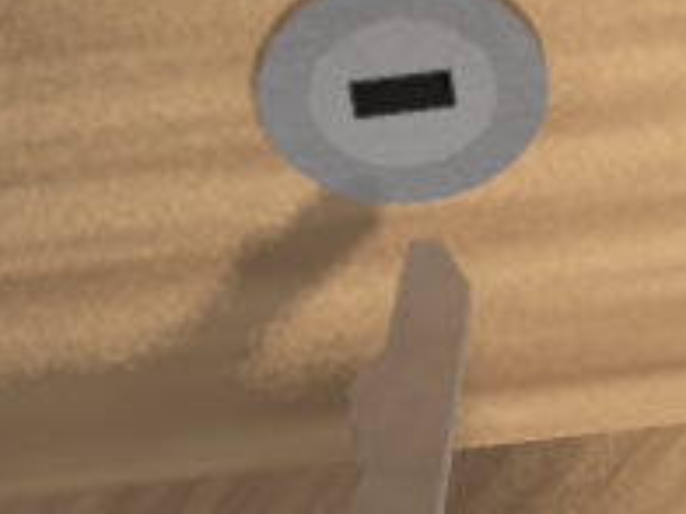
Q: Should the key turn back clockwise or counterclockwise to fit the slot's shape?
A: counterclockwise
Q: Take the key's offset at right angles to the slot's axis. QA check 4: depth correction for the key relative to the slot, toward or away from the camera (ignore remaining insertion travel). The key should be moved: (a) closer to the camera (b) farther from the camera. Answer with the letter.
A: a
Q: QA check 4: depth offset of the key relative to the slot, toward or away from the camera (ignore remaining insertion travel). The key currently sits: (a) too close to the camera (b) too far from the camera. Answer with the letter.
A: b
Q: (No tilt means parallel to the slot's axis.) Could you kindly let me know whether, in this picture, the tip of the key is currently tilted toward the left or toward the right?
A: The tip is tilted toward the right.
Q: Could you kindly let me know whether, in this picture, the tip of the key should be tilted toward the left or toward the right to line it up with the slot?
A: The tip should be tilted toward the left.
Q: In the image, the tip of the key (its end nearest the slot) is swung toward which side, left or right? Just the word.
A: right
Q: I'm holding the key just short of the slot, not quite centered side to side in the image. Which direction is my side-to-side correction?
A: Leftward.
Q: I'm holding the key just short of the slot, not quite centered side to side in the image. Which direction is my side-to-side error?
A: Rightward.
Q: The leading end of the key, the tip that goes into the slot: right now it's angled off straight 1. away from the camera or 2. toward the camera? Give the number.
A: 2
